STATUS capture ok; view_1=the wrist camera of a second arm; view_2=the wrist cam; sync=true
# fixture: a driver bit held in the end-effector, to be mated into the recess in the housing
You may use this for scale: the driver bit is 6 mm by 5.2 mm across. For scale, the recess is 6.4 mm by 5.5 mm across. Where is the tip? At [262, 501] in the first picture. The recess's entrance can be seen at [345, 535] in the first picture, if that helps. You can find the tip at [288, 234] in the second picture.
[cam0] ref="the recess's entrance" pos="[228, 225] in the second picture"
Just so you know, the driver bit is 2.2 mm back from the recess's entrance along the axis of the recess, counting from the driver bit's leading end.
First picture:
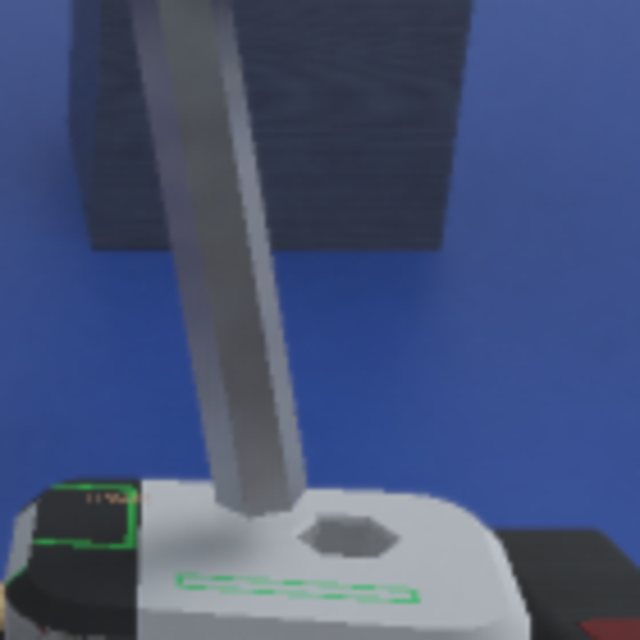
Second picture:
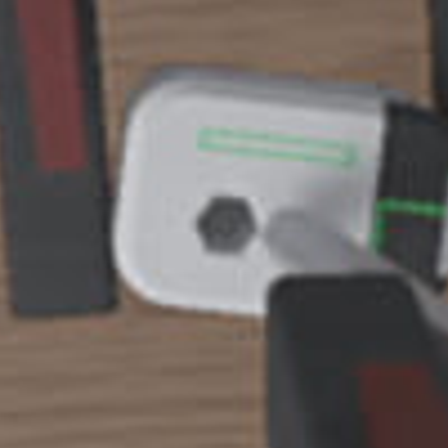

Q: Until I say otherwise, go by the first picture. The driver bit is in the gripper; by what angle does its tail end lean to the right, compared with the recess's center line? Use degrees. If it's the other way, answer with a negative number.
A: -11
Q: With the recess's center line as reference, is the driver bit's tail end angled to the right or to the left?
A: Left
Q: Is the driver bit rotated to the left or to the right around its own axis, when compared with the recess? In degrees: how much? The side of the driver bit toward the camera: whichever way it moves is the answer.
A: 8 deg right
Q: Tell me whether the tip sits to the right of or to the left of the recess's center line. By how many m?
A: 0.0054 m left
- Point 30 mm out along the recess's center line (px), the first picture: [379, 91]
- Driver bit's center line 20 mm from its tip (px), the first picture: [215, 215]
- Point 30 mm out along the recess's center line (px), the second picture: [264, 303]
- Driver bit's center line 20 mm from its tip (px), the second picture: [366, 291]
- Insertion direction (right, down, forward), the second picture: [-0.01, -0.08, 1.00]
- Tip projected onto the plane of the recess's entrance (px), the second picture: [286, 230]
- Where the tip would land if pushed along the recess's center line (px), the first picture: [260, 531]
